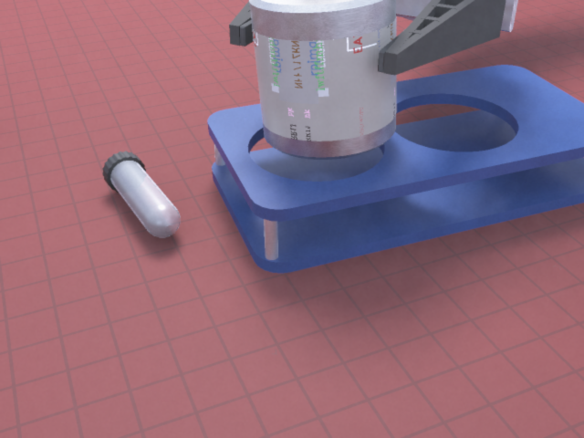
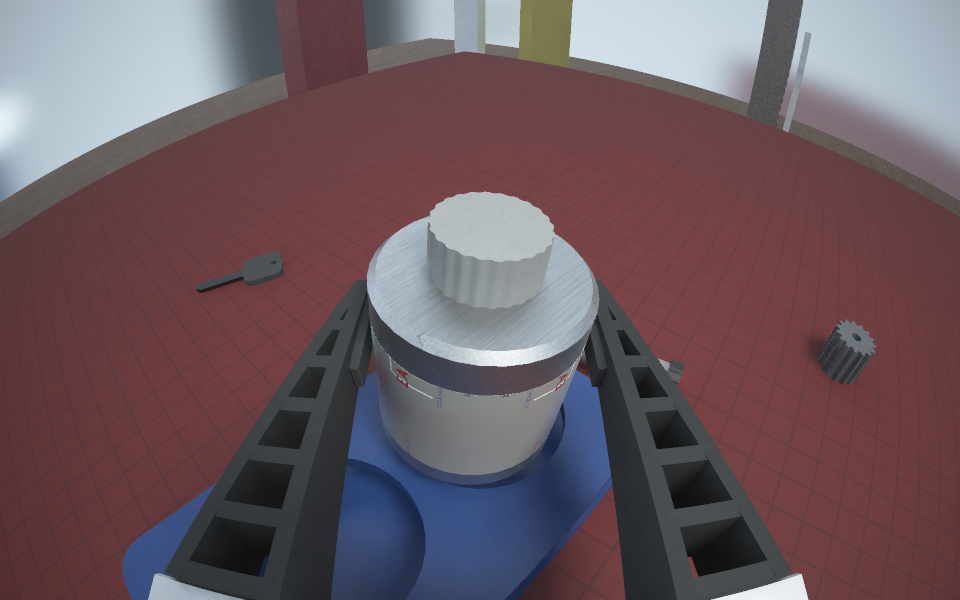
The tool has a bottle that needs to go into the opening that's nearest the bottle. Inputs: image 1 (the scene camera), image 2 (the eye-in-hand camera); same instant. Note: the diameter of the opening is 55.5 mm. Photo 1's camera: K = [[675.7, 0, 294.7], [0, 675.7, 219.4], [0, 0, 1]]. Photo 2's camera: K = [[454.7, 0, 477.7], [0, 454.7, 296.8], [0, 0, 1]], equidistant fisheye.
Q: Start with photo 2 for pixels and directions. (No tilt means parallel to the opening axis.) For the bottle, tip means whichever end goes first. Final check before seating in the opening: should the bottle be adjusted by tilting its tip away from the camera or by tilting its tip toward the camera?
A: It should be adjusted by tilting its tip 2° toward the camera.
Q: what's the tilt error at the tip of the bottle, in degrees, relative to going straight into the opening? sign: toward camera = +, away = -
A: -2°
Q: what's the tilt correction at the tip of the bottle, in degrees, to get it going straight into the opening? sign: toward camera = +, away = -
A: +2°
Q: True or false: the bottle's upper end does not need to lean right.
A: true
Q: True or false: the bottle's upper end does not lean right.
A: false
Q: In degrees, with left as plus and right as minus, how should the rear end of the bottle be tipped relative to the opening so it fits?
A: +5°
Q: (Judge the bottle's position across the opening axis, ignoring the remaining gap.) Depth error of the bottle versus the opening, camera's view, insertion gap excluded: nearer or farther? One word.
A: nearer
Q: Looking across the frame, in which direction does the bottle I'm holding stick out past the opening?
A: To the left.
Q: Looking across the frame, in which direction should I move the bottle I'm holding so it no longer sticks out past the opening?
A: To the right.
